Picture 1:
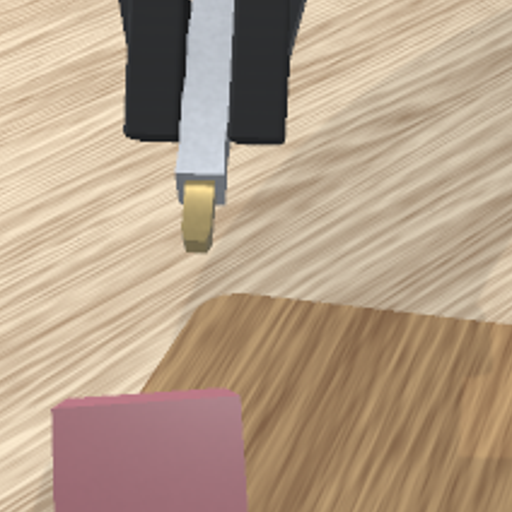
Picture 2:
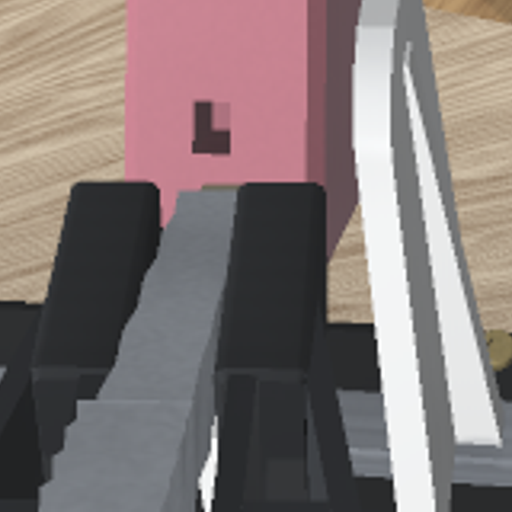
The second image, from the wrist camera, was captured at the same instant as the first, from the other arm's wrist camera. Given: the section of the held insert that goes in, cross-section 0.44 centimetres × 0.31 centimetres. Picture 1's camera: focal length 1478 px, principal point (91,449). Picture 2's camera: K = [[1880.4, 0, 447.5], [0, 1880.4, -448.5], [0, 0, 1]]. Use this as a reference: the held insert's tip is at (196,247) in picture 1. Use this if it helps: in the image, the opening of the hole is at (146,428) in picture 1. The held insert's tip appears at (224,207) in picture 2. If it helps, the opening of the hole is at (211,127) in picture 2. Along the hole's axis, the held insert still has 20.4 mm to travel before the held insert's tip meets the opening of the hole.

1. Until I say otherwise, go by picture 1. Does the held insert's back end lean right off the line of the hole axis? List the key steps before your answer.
Leading end at (196,247)
20 mm back along its center line: (210,83)
If it were straight, that would be at (186,83)
The difference has a component of 23.6 px right
At about 8.98 px/mm, that's 23.6 / 8.98 = 2.6 mm
Its back end leans asin(2.6 / 20) = 7° that way, so its leading end points left
Answer: yes
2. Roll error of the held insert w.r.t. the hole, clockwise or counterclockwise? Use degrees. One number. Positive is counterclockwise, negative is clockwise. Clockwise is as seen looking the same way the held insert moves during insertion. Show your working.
Across its leading end, its midline runs from (185,246) to (206,247)
Matched to the hole, that would run from (185,246) to (206,247)
So it's rolled about 0°
Answer: 0
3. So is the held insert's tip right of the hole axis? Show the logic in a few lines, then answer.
Leading end at (196,247), hole at (146,428)
Gap along the axis ≈ 20.4 mm
Pushed straight in, it lands at (206,426)
Its miss has a component of 59.6 px right
Scale that way ≈ 9.63 px/mm
Offset = 59.6 / 9.63 = 6.2 mm
Answer: yes
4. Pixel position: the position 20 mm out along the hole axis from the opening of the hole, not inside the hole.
(138,252)
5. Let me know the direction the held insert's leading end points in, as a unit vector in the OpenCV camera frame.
[-0.10, 0.96, -0.28]
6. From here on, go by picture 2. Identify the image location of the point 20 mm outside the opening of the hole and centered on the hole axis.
(147,207)
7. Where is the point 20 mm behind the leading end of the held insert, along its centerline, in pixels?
(191,313)
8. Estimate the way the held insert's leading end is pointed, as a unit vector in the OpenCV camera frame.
[-0.01, 0.00, 1.00]
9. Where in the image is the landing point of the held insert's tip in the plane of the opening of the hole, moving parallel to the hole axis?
(280,125)
